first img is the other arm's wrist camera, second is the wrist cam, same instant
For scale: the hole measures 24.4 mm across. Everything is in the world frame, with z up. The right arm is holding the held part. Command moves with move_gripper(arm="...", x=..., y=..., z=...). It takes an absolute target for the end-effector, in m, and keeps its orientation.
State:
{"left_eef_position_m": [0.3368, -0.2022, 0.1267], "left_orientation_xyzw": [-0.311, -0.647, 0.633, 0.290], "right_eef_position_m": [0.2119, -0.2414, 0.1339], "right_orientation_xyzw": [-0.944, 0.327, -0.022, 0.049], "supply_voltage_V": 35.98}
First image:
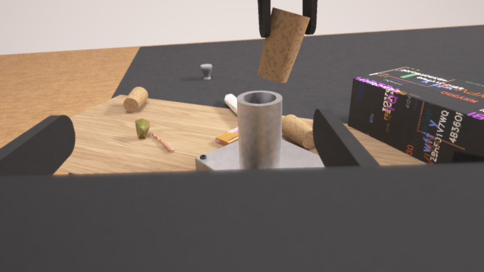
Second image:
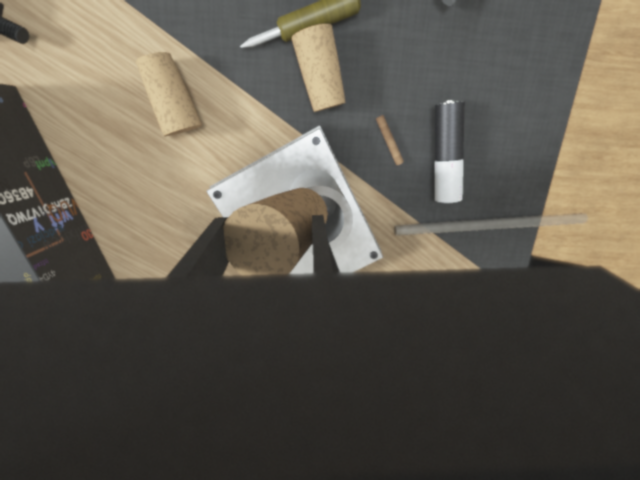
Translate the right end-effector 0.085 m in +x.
move_gripper(arm="right", x=0.2969, y=-0.2414, z=0.1339)
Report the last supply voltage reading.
35.98 V
